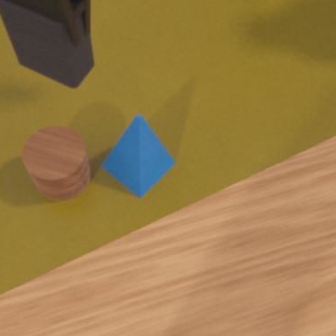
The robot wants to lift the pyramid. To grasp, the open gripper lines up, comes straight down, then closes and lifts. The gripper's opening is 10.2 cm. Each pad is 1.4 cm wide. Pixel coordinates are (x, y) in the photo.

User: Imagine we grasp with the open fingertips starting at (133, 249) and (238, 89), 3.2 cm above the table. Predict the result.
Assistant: The fingers miss it, and close on air.
